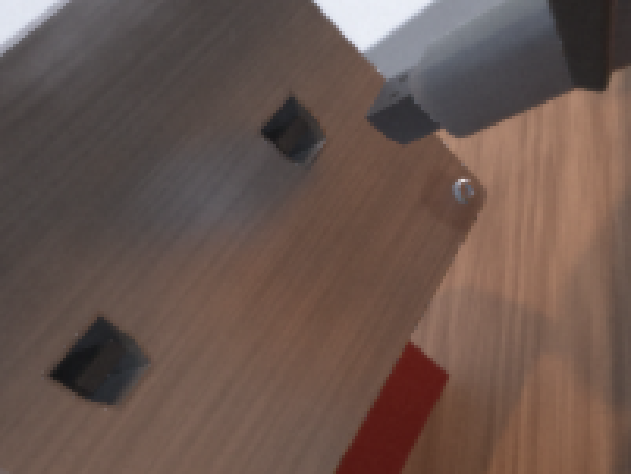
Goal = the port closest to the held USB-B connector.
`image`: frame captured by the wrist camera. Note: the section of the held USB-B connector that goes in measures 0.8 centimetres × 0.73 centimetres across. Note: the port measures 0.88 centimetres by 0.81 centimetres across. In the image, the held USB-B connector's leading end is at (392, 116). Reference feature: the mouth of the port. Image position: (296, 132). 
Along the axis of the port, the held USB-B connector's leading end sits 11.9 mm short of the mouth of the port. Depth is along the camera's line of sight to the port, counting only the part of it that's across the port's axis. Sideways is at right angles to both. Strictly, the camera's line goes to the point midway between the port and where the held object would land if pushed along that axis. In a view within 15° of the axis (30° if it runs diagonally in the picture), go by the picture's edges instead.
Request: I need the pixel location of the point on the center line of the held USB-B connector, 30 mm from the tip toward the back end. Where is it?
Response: (540, 44)
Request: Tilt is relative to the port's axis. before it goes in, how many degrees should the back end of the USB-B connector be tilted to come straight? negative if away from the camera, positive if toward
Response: +2°
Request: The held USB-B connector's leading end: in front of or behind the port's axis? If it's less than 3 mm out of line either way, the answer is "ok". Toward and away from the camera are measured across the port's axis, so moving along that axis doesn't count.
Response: Behind
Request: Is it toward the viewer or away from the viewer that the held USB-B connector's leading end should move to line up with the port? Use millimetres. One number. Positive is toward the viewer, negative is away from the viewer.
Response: 7.3
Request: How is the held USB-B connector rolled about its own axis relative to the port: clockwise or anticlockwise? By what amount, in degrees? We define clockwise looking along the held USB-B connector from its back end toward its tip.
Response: Anticlockwise, 6 degrees
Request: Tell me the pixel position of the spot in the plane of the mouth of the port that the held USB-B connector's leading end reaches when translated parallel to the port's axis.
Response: (345, 139)
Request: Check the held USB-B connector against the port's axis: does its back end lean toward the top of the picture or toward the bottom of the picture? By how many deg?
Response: 0 degrees
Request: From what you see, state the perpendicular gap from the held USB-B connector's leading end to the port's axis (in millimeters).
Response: 8.3 mm
